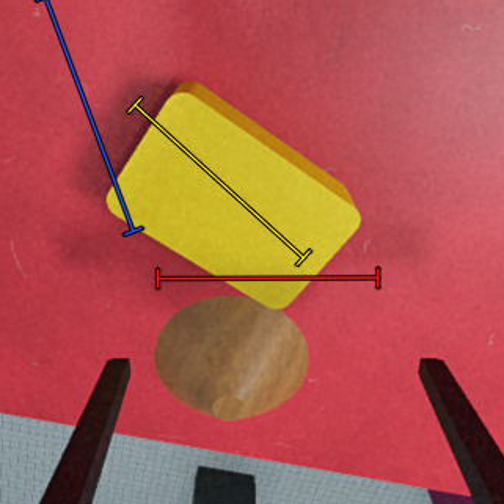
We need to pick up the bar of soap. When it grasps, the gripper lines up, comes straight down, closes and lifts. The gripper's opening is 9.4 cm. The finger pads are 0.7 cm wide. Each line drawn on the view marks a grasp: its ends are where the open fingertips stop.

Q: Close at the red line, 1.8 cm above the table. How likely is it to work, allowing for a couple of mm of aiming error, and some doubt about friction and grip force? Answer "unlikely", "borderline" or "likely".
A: unlikely
